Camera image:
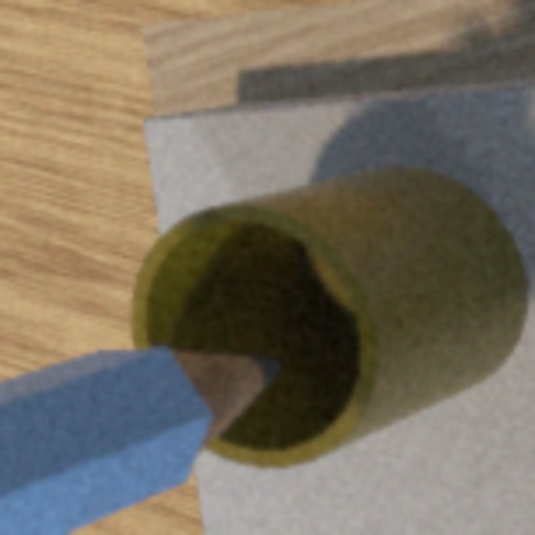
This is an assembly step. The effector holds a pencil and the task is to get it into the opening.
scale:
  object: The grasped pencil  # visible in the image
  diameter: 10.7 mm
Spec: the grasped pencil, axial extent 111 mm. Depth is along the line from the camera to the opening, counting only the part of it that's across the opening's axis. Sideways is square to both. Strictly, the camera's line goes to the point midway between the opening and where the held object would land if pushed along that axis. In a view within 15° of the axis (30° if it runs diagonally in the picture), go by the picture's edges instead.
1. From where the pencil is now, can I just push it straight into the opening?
Not yet. Move the pencil 2.8 mm toward the top of the picture. Then push it straight in.

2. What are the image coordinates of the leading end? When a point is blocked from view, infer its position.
(273, 366)

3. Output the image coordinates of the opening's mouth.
(249, 335)

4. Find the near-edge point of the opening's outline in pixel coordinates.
(349, 299)

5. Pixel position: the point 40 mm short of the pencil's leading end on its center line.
(30, 456)

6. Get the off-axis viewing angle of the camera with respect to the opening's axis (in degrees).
26°

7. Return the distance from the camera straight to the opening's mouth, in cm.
20.7 cm

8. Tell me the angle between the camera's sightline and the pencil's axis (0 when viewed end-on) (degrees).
25°

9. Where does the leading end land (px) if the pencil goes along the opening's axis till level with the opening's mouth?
(291, 359)

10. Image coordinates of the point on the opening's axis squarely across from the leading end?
(231, 341)
